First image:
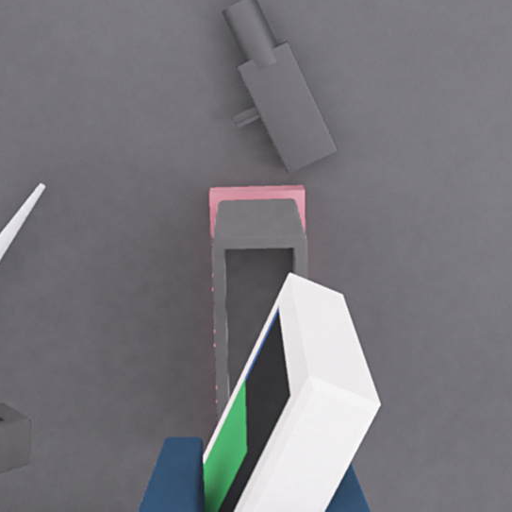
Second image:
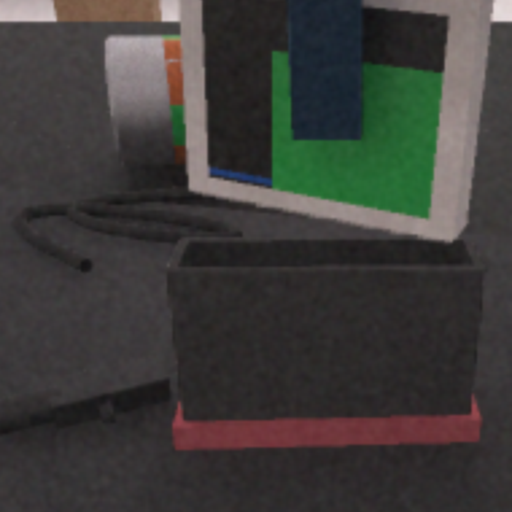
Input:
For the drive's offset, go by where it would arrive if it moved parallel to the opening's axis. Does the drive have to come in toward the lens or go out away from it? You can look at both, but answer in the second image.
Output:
out
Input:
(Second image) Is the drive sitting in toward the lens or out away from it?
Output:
in
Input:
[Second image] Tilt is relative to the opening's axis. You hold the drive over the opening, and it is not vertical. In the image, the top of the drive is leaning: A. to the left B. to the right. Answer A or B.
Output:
B
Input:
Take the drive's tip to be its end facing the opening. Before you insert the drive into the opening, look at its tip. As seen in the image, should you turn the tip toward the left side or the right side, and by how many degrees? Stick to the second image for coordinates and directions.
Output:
The right side, 2 degrees
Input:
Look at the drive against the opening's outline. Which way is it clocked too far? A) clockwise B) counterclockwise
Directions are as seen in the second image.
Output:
A
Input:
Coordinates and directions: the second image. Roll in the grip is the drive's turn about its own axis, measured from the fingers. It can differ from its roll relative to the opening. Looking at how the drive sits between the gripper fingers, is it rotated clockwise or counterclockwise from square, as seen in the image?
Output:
Clockwise
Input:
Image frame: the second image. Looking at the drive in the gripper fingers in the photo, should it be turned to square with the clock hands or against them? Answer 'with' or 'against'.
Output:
against
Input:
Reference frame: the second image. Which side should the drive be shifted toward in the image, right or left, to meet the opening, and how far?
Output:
Right, 0.9 mm
